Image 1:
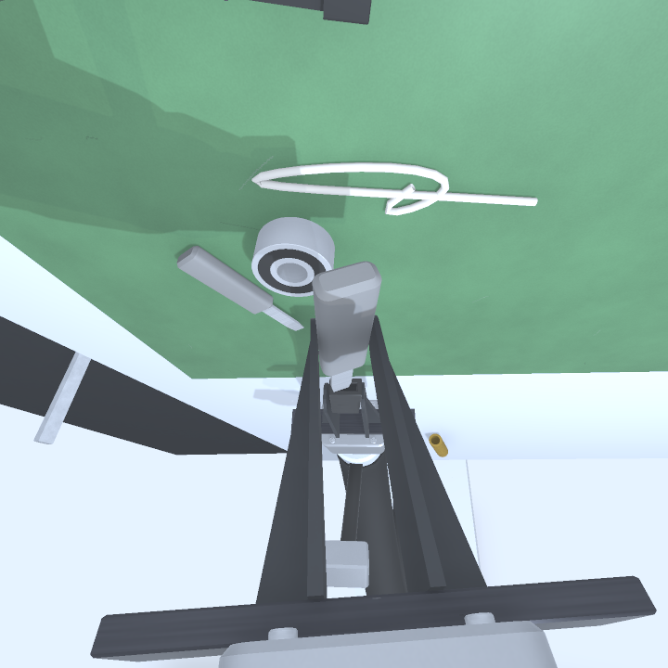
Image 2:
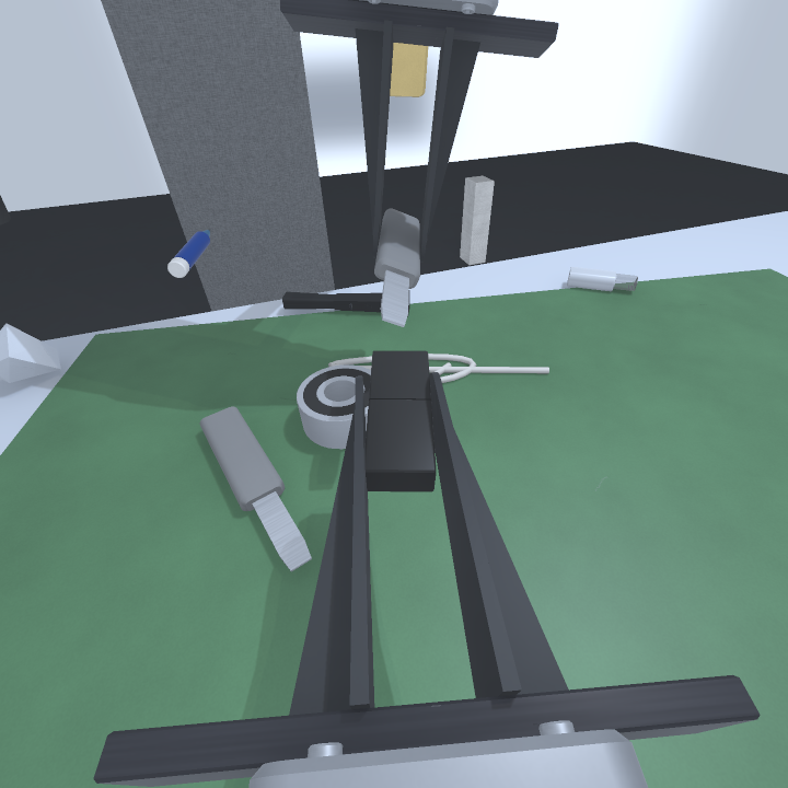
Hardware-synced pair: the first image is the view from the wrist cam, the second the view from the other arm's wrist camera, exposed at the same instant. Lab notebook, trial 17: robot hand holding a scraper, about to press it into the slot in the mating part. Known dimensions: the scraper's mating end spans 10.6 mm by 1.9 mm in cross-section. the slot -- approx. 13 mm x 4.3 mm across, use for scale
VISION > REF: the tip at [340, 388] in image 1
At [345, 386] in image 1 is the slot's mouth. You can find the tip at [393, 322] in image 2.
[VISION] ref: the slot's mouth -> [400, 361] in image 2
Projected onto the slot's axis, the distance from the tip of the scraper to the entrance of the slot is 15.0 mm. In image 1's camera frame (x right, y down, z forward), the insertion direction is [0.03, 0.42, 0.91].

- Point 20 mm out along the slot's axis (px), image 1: [345, 376]
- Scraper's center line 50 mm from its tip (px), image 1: [343, 350]
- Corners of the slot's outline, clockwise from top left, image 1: [334, 382], [356, 383], [356, 390], [334, 390]
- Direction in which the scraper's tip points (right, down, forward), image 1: [0.00, 0.46, 0.89]
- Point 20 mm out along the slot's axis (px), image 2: [400, 327]
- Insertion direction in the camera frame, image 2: [-0.01, 0.71, -0.70]
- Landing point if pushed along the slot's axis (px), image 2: [392, 349]
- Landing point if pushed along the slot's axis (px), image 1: [341, 396]
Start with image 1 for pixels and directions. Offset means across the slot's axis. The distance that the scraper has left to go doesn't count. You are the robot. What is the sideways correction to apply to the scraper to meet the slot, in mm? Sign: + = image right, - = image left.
+2.6 mm
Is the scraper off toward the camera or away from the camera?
toward the camera
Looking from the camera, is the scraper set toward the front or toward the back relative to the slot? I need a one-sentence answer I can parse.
It is set toward the front.
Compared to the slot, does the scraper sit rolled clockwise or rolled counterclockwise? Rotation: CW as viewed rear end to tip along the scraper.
Counterclockwise
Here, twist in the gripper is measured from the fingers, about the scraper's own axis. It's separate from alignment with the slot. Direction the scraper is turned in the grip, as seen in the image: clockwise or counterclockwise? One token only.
counterclockwise
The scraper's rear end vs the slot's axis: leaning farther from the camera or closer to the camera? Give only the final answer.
Farther
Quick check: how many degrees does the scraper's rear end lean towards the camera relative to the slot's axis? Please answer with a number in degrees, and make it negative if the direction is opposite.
-2.4
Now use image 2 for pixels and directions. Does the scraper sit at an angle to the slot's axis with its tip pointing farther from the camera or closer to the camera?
Closer
